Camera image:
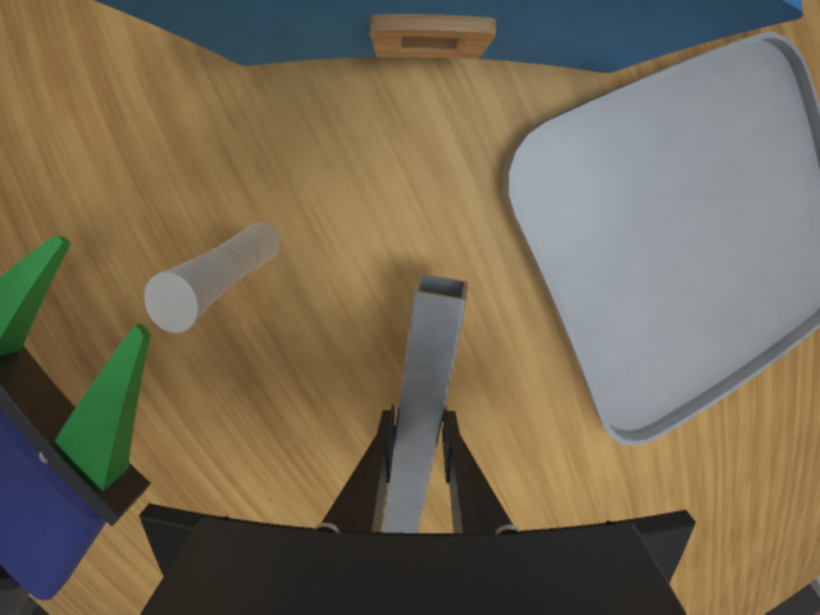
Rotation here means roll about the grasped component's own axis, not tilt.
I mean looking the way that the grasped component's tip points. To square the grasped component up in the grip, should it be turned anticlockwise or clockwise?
clockwise

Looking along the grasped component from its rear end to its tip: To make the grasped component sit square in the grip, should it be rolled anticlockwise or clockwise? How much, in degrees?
clockwise, 7°

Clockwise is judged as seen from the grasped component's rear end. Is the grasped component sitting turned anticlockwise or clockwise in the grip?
anticlockwise

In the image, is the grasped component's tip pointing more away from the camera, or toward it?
toward
